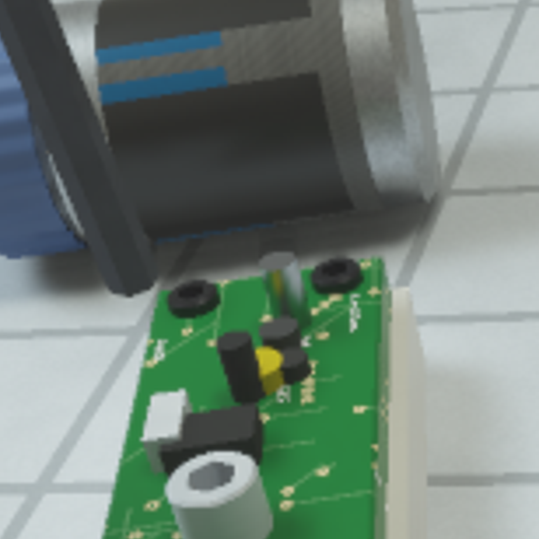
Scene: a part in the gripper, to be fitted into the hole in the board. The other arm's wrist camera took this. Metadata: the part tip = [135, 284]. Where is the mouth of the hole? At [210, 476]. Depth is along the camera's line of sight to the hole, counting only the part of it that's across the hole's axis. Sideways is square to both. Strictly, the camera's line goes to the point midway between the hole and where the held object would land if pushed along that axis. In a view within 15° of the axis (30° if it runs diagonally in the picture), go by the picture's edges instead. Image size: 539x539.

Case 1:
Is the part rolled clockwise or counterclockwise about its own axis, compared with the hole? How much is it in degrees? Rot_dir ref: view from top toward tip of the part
Unclear from this view: somewhere between 13° clockwise and 17° counterclockwise. A closer look or another angle would help.

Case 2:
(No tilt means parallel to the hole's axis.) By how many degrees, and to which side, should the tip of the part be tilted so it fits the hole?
3° to the left

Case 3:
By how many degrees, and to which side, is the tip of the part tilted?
3° to the right

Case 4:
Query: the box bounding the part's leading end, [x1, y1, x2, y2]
[110, 269, 159, 299]

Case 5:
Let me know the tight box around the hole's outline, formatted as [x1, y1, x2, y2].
[186, 461, 234, 492]

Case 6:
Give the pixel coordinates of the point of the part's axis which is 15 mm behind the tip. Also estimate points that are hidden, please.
[77, 145]

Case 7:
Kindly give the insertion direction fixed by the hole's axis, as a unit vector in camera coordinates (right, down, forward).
[0.12, 0.79, 0.61]

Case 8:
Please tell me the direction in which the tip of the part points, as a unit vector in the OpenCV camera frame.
[0.15, 0.73, 0.67]

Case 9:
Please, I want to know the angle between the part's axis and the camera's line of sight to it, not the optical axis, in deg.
59

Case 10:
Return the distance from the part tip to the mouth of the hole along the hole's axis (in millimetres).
22.7

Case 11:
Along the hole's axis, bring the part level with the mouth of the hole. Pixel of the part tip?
[201, 477]

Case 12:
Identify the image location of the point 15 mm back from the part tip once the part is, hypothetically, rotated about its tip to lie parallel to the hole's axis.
[85, 137]
